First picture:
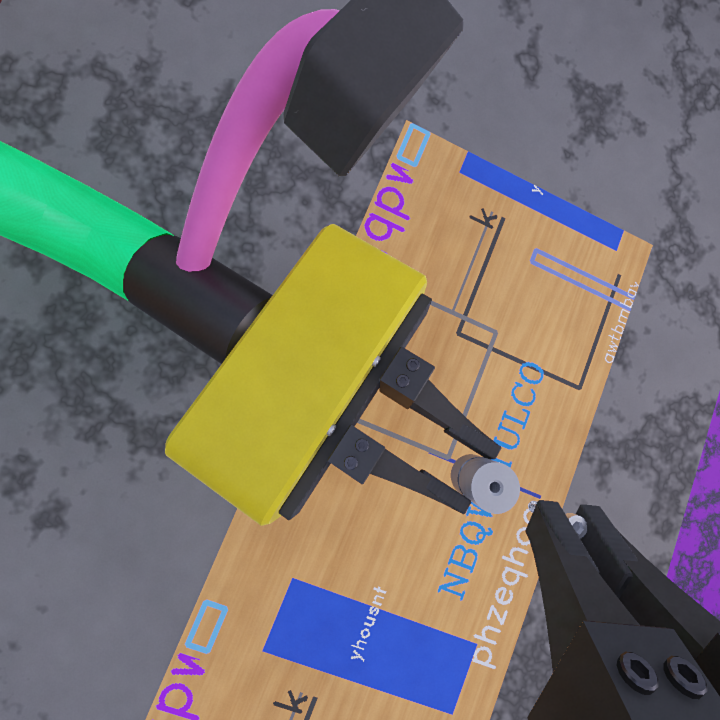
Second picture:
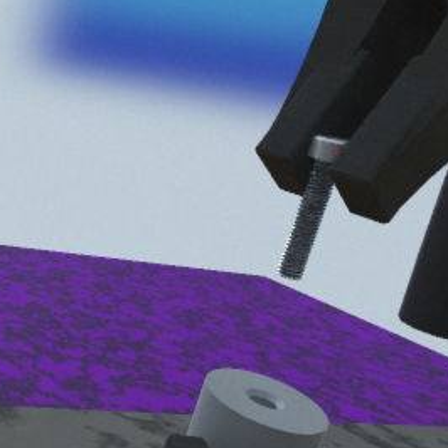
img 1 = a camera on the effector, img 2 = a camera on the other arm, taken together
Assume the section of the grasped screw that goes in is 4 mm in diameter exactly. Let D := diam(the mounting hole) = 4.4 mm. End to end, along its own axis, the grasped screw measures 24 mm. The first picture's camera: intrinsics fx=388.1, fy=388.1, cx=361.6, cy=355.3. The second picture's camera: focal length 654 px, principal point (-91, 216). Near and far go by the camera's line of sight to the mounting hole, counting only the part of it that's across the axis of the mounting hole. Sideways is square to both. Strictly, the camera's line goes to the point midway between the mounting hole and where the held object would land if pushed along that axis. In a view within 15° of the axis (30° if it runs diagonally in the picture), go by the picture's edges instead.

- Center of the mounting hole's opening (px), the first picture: (495, 487)
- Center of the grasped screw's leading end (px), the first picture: (533, 506)
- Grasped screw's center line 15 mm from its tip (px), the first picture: (559, 518)
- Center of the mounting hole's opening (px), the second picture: (265, 398)
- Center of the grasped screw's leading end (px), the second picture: (288, 276)
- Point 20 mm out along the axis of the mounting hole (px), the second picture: (303, 294)
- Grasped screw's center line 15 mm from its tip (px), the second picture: (317, 192)
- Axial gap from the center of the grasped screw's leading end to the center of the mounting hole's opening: 21.4 mm
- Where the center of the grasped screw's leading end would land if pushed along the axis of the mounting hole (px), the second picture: (249, 384)
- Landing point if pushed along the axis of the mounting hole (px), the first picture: (505, 492)
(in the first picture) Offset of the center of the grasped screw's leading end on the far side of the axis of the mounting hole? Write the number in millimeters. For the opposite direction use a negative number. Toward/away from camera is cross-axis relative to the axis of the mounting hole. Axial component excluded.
4.4
